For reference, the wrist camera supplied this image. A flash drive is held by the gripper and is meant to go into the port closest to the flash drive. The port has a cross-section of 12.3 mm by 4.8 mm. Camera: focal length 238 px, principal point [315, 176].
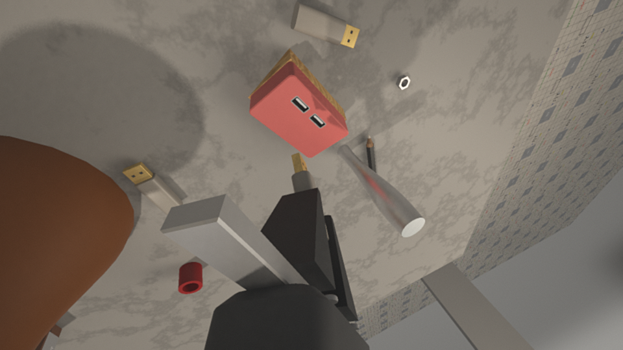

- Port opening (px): [300, 104]
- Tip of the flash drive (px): [298, 159]
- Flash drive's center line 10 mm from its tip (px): [302, 174]
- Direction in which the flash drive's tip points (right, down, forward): [-0.22, -0.85, 0.49]
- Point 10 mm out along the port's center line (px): [301, 114]
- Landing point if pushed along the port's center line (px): [293, 108]
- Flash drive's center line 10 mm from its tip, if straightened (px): [300, 173]
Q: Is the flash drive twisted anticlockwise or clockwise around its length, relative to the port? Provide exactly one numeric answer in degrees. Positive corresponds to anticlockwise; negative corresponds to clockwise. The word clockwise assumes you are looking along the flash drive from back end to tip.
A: -21.1
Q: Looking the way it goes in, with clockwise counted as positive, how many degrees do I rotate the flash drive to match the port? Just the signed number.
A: -21.1
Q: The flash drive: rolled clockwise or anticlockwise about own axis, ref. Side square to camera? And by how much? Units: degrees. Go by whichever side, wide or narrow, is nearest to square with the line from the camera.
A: 12.4° anticlockwise
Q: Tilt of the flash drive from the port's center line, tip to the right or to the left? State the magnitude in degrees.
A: 5.8° left
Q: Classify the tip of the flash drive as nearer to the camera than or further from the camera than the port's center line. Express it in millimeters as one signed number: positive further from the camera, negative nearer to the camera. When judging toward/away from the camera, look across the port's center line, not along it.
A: 2.7
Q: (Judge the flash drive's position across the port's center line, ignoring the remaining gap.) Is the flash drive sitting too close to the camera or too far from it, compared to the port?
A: Too far
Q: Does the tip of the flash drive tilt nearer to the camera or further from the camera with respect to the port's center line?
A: Nearer
